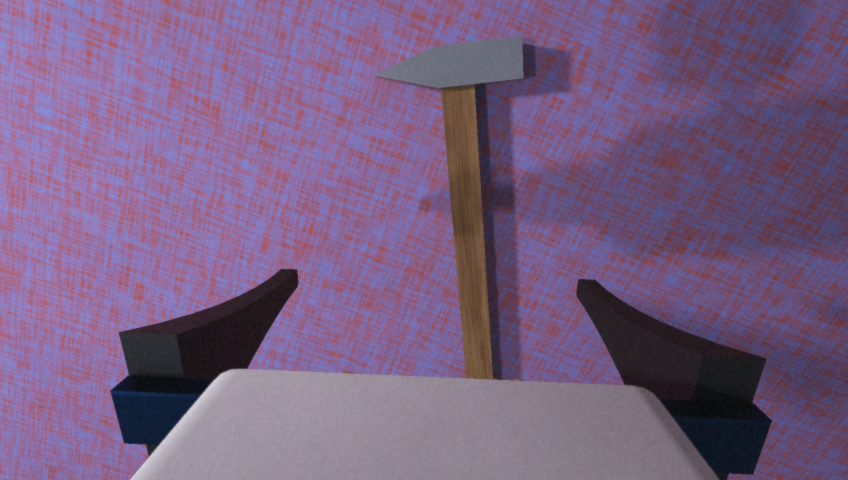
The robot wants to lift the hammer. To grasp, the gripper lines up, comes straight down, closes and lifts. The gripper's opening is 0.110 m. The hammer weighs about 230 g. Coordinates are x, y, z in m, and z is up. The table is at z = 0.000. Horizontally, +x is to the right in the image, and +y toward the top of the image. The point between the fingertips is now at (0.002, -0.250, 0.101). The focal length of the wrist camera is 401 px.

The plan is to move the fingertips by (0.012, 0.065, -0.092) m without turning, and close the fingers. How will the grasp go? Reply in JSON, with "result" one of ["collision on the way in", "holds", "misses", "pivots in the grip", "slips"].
{"result": "holds"}

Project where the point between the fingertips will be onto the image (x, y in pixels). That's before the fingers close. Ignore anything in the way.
(459, 108)

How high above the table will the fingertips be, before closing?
0.008 m

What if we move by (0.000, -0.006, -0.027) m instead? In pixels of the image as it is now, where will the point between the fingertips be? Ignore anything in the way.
(436, 270)

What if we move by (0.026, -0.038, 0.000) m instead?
(497, 366)

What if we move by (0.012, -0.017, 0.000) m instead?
(465, 320)

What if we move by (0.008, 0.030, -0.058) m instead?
(454, 181)
